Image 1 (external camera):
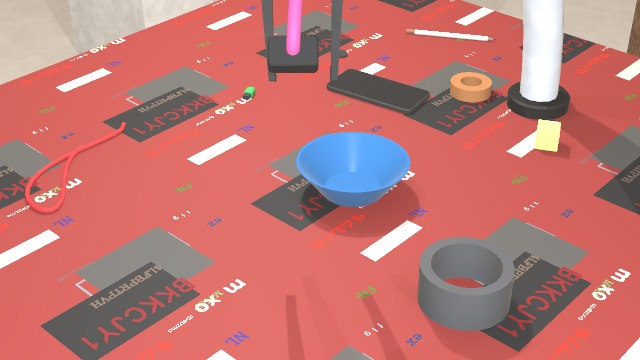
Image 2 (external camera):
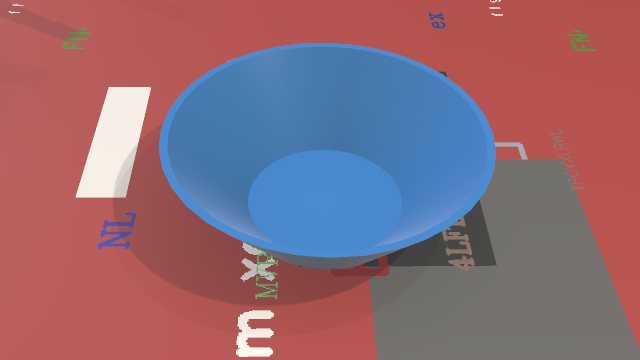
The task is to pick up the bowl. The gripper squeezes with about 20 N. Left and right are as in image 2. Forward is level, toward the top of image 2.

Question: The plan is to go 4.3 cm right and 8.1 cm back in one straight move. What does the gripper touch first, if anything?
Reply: Nothing
